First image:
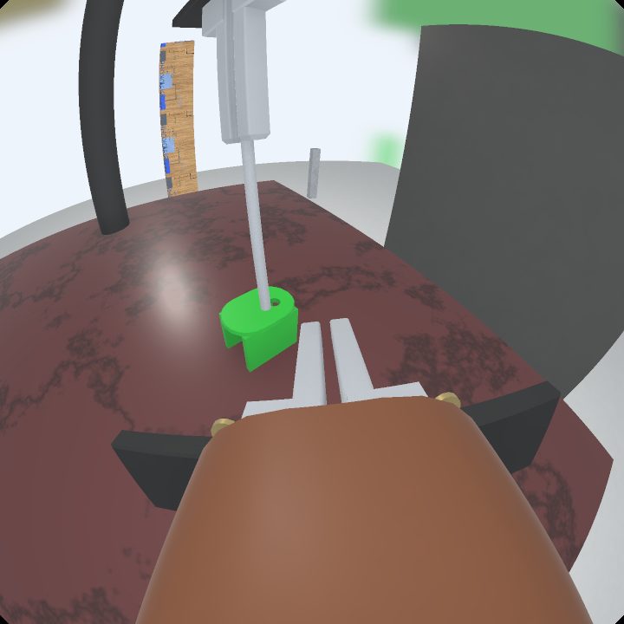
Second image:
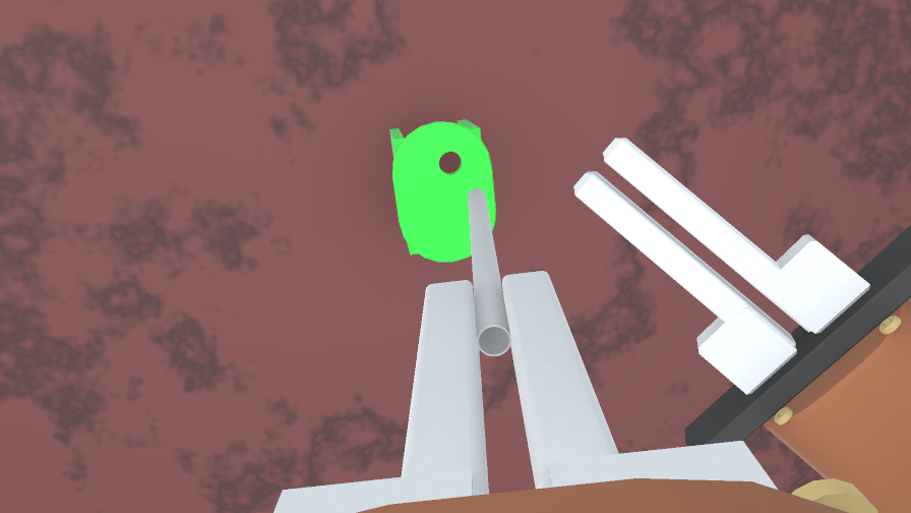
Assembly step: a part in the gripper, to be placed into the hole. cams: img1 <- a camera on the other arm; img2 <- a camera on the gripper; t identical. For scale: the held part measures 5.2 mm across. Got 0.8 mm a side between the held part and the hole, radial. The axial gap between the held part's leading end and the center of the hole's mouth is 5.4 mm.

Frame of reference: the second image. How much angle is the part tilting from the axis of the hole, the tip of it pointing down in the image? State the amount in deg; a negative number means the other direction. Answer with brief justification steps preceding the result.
Tip at (476, 197)
50 mm back along its center line: (482, 246)
If it were straight, that would be at (515, 243)
The difference has a component of 2.5 px down in the image
At about 4.33 px/mm, that's 2.5 / 4.33 = 0.6 mm
Its tail end leans asin(0.6 / 50) = 1° that way, so its tip points up in the image
Answer: -1

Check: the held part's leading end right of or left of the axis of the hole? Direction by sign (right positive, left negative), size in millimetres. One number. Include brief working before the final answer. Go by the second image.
Tip at (476, 197), hole at (450, 163)
Gap along the axis ≈ 5.4 mm
Pushed straight in, it lands at (473, 193)
Its miss has a component of 23.1 px right
Scale that way ≈ 3.31 px/mm
Offset = 23.1 / 3.31 = 7.0 mm
Answer: 7.0

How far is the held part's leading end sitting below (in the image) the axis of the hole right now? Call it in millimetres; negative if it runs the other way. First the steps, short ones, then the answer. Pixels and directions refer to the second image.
Tip at (476, 197), hole at (450, 163)
Gap along the axis ≈ 5.4 mm
Pushed straight in, it lands at (473, 193)
Its miss has a component of 30.7 px down in the image
Scale that way ≈ 3.32 px/mm
Offset = 30.7 / 3.32 = 9.2 mm
Answer: 9.2

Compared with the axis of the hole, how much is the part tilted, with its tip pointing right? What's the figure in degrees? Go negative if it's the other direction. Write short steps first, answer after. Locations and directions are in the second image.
Tip at (476, 197)
50 mm back along its center line: (482, 246)
If it were straight, that would be at (515, 243)
The difference has a component of 32.4 px left
At about 4.41 px/mm, that's 32.4 / 4.41 = 7.3 mm
Its tail end leans asin(7.3 / 50) = 8° that way, so its tip points right
Answer: 8
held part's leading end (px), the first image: (266, 307)
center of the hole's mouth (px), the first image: (274, 302)
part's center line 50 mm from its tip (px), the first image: (253, 210)
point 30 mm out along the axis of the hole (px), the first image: (273, 254)
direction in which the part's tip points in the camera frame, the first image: [0.03, 0.82, 0.58]
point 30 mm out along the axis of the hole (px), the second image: (466, 181)
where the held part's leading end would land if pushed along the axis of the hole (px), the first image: (266, 315)

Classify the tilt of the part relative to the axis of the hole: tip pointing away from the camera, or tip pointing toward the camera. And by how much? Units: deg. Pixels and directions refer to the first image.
toward, 7°

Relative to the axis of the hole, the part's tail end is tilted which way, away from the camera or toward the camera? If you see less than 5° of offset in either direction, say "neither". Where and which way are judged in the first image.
away
